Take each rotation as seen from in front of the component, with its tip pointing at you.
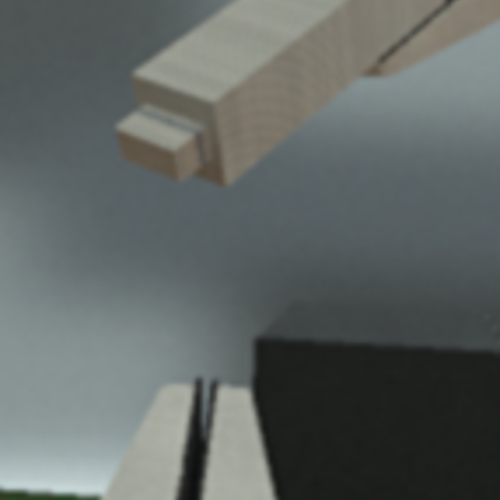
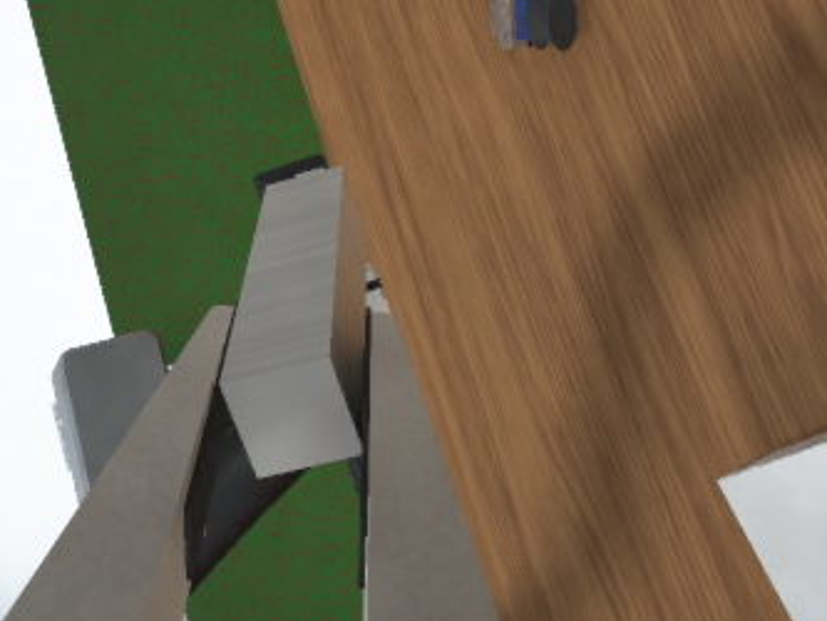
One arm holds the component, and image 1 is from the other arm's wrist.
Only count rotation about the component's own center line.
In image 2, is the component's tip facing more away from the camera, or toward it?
Away

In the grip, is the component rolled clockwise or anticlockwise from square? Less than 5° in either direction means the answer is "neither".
Clockwise

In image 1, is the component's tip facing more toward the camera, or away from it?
Toward
